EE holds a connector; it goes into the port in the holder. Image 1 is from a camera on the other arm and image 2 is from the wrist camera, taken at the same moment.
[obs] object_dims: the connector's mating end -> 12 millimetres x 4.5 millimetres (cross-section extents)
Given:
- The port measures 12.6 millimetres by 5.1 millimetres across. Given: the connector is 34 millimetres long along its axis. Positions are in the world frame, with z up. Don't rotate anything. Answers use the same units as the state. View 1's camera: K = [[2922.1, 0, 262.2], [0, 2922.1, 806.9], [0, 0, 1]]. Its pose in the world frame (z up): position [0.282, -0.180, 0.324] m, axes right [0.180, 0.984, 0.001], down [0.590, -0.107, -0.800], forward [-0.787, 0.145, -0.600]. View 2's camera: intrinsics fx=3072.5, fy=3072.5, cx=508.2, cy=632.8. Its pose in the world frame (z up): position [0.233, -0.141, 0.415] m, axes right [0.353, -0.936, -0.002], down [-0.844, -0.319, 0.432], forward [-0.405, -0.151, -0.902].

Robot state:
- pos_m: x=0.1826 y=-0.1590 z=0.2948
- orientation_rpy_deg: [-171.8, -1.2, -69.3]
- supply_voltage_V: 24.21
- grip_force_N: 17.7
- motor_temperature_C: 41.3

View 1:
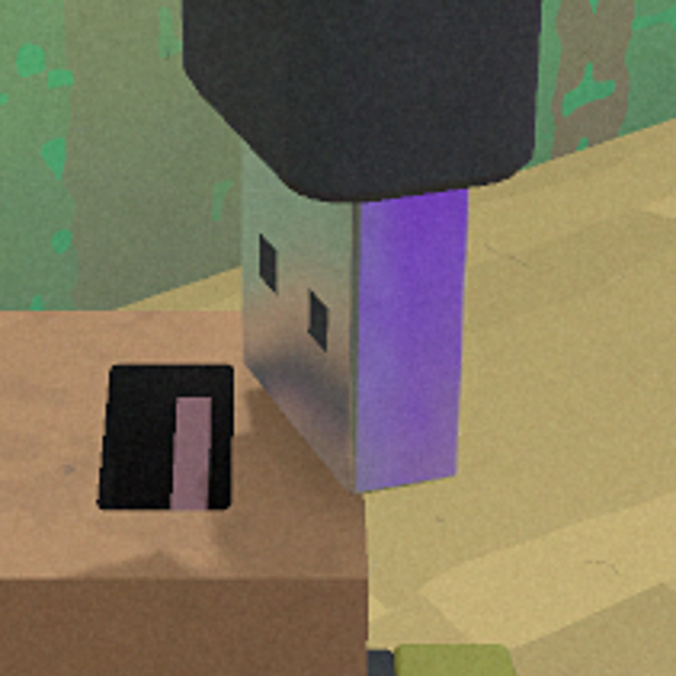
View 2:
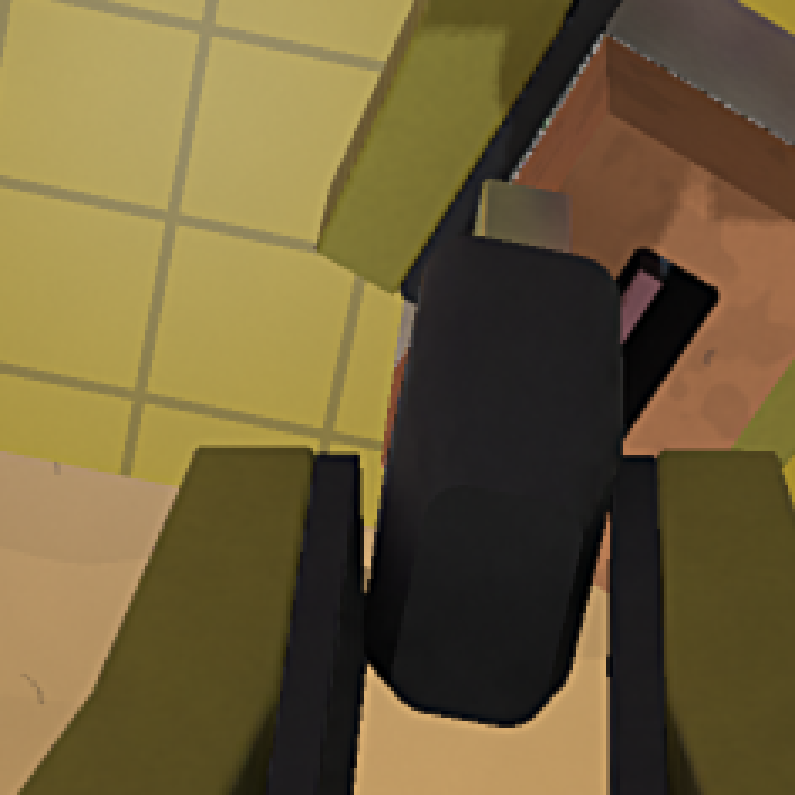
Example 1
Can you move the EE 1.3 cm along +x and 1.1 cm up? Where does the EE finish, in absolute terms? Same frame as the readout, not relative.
x=0.1956 y=-0.1590 z=0.3058
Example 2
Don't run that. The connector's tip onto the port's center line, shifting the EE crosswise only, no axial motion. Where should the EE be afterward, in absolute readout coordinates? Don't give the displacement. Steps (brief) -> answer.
Now at x=0.1826 y=-0.1590 z=0.2948
Move by x=-0.0019 y=-0.0067 z=0.0000
x: 0.1826 - 0.0019 = 0.1807
y: -0.1590 - 0.0067 = -0.1657
z: 0.2948 + 0.0000 = 0.2948
Answer: x=0.1807 y=-0.1657 z=0.2948
